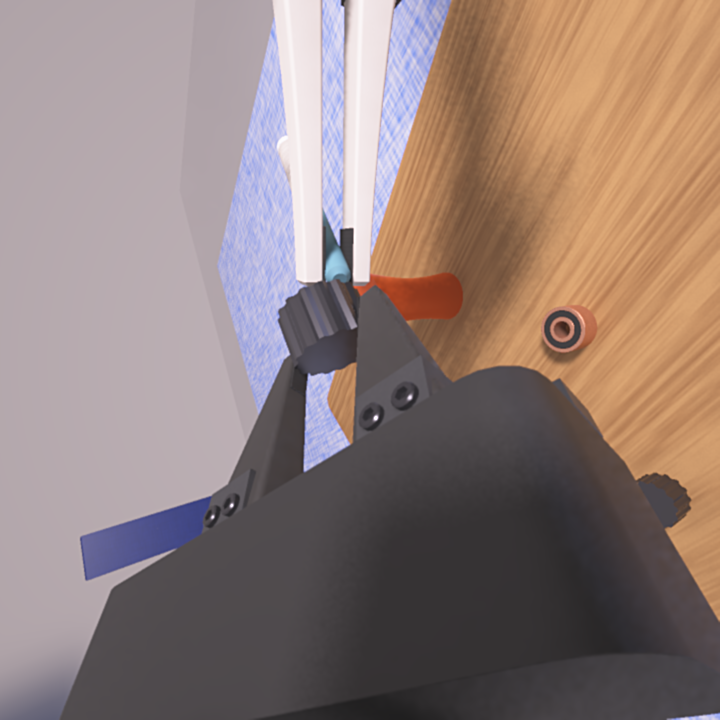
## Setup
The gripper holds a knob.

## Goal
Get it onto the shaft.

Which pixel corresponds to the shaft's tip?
(339, 279)
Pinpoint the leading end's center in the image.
(318, 307)
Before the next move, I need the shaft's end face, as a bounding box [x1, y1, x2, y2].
[332, 273, 346, 285]
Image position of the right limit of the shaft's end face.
(346, 277)
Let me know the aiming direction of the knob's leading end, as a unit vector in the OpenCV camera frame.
[-0.37, -0.85, 0.38]
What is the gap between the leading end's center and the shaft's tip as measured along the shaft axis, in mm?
7
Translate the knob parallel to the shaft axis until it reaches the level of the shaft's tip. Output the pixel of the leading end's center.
(314, 295)
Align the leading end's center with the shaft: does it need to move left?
no
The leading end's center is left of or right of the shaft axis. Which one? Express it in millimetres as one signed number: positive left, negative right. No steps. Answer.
10
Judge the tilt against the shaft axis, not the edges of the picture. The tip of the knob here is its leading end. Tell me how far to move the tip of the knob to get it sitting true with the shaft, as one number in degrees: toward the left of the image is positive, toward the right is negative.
-4°
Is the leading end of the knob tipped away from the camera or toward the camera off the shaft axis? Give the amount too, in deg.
19° toward
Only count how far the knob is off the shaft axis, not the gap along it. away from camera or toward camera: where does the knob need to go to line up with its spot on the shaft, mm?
toward camera, 3 mm
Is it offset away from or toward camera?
Away
